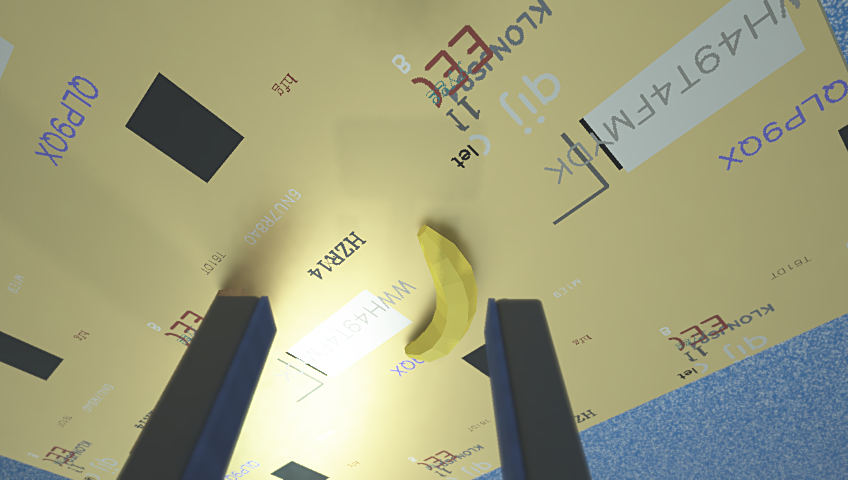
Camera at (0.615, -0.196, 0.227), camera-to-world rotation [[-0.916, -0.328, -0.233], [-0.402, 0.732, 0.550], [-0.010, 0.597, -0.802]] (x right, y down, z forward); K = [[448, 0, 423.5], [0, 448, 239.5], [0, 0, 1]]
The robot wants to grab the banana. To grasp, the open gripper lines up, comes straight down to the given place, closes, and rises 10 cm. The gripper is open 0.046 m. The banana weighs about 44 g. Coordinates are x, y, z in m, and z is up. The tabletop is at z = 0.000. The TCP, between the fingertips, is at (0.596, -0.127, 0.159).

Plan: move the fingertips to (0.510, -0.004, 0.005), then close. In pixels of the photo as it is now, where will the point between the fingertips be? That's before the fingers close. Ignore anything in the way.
(454, 301)

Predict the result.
It's held firmly, and lifts cleanly.

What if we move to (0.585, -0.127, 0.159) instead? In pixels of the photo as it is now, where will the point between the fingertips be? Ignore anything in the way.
(424, 327)

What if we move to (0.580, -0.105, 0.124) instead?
(411, 292)

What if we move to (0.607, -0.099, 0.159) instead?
(298, 374)

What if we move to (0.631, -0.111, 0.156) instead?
(207, 306)
